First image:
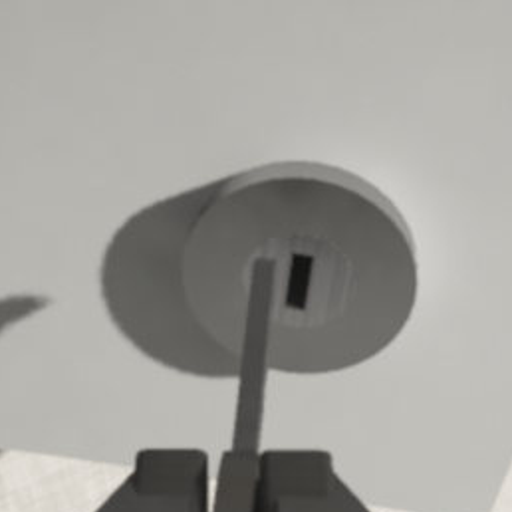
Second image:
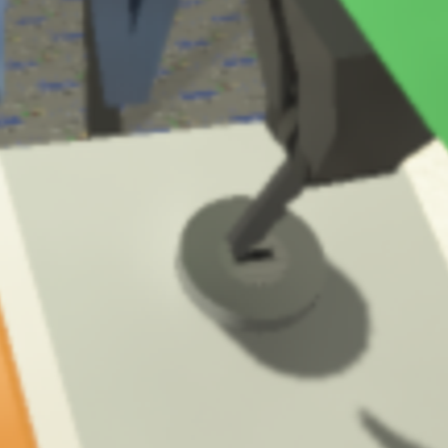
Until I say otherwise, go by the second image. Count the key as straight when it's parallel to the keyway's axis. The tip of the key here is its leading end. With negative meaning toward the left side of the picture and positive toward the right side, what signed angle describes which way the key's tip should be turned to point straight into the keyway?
+14°
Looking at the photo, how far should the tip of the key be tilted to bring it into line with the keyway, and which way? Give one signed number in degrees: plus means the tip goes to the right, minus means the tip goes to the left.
14°
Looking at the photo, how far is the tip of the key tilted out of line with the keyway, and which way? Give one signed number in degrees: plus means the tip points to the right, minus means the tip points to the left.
-14°
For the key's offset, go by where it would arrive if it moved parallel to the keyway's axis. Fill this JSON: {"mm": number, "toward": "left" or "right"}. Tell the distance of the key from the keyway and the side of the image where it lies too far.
{"mm": 3, "toward": "left"}
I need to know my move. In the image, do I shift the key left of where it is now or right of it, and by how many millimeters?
Right of it, 3 mm
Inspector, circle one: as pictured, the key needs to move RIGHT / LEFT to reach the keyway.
Right
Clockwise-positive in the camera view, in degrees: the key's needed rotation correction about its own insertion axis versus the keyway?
5°
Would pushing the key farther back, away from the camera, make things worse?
No
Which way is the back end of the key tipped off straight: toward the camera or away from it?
The back end is tipped away from the camera.
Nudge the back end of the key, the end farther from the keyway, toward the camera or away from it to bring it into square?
Toward the camera
